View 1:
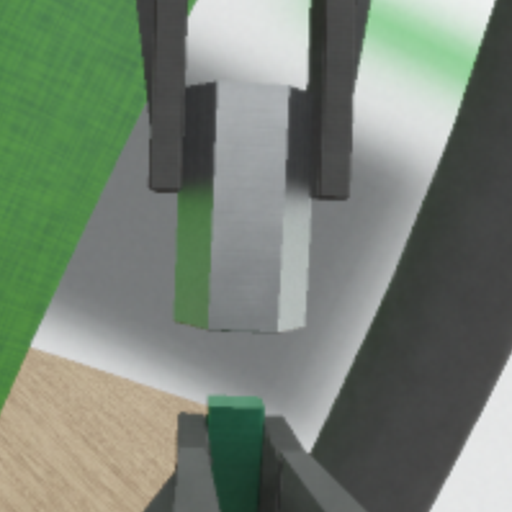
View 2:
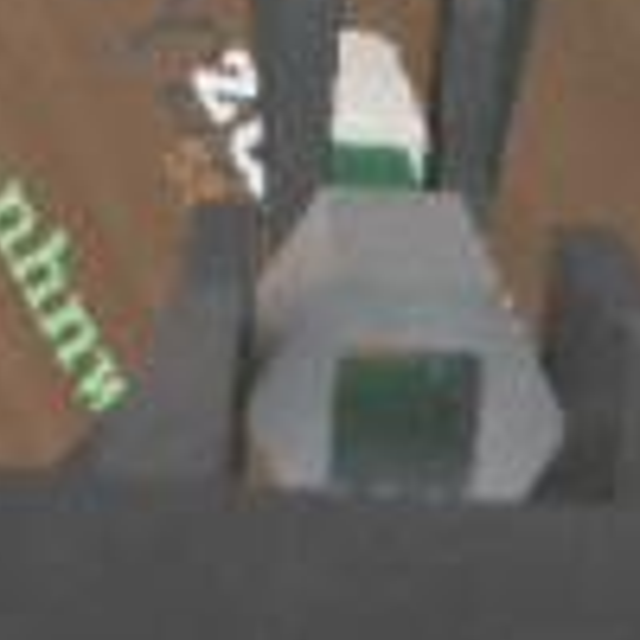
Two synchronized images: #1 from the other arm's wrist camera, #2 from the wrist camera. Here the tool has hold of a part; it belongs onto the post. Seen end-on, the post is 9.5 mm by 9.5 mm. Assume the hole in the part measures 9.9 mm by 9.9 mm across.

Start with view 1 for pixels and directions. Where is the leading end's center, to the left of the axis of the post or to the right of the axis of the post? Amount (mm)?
0.0 mm

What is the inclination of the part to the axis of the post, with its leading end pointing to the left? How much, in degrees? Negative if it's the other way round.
0.0

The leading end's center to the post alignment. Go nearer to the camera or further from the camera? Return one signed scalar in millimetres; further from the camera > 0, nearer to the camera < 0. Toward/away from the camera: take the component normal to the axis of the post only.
0.0

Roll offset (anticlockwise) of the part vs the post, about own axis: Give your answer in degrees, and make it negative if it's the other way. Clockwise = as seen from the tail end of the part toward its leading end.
0.0
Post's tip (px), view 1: (235, 401)
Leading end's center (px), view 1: (239, 324)
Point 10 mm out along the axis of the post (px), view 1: (238, 343)
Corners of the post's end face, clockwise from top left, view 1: (207, 394), (261, 396), (265, 408), (208, 406)
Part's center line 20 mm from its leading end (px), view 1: (244, 206)
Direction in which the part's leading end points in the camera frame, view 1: [-0.04, 0.96, 0.27]
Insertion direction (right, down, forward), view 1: [-0.04, 0.96, 0.27]
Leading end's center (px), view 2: (383, 302)
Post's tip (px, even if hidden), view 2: (378, 272)
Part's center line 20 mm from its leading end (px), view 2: (393, 355)
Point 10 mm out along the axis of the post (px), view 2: (382, 294)
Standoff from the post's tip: 13.2 mm
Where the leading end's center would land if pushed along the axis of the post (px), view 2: (378, 272)
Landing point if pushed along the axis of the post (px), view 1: (235, 401)
